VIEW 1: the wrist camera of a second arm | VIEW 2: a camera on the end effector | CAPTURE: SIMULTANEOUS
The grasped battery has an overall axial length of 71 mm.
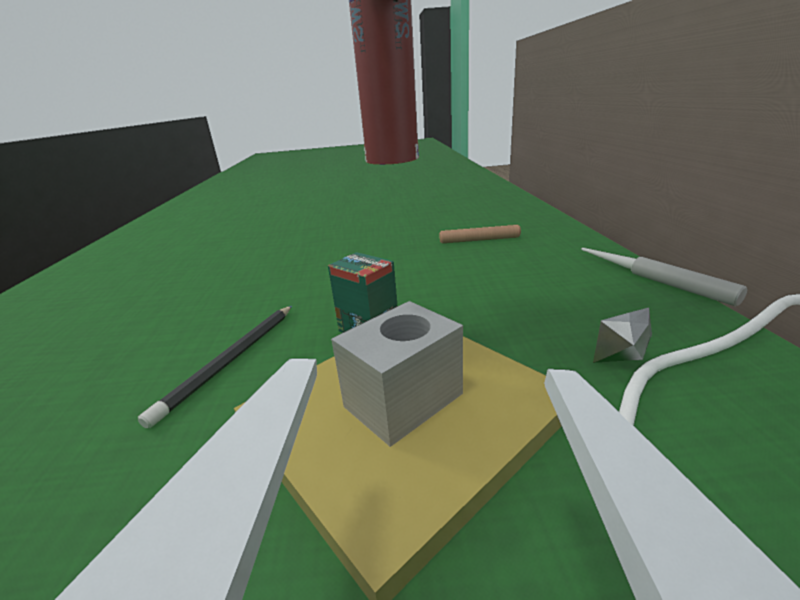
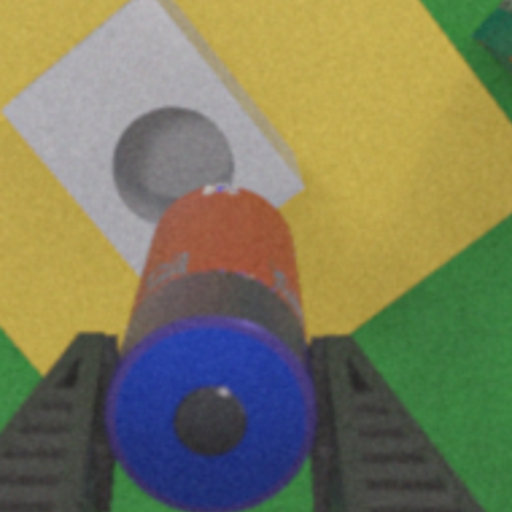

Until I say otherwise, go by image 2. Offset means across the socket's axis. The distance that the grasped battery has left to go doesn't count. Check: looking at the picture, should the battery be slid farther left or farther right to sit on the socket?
Farther left
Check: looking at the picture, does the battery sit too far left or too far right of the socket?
Too far right
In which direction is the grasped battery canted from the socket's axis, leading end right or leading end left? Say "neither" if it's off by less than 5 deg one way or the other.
neither
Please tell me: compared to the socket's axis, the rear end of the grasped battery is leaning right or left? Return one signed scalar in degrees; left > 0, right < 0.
1
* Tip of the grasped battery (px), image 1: (392, 160)
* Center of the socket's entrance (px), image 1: (405, 327)
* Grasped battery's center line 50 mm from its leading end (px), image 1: (380, 4)
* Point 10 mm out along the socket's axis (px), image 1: (403, 307)
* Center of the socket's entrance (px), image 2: (172, 167)
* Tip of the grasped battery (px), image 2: (222, 256)
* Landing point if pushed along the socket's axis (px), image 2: (221, 169)
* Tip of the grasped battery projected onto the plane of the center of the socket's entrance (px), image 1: (404, 317)
